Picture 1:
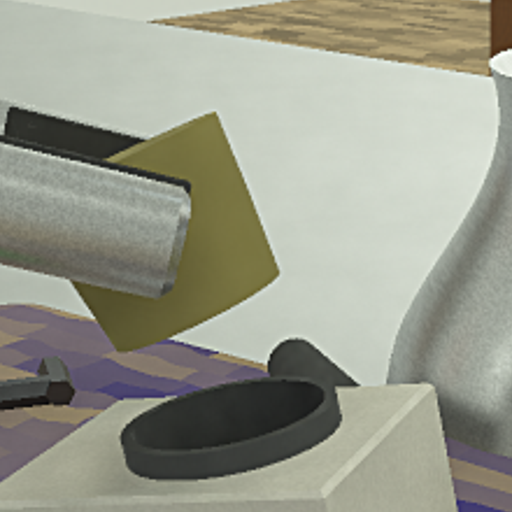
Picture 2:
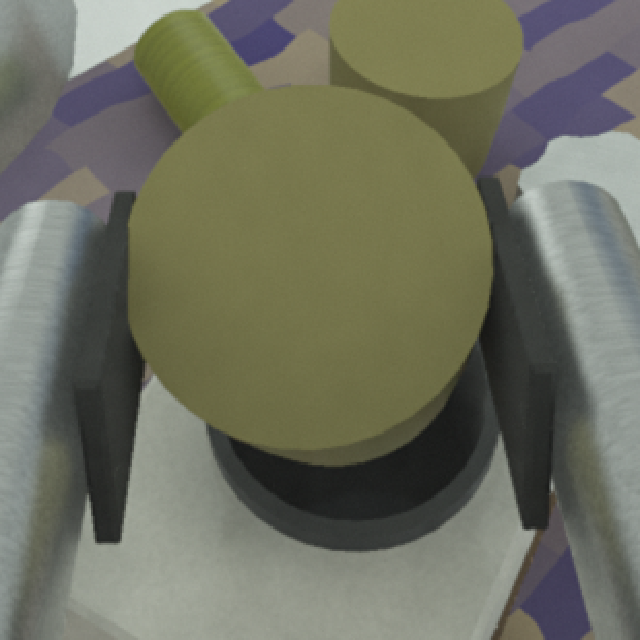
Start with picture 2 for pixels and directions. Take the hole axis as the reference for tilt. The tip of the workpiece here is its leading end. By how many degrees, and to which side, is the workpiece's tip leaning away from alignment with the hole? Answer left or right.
5 degrees, right

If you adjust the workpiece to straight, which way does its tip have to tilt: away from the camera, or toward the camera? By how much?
Toward the camera, 14 degrees

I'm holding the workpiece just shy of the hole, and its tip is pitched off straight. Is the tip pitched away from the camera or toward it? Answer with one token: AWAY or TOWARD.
AWAY

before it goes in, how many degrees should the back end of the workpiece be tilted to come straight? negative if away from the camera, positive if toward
-14°

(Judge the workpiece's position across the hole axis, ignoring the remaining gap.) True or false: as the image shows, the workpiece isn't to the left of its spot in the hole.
False

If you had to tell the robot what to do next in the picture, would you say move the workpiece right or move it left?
I'd say move it right.

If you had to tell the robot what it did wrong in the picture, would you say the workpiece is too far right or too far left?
I'd say it's too far left.

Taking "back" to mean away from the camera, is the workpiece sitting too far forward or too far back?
too far forward
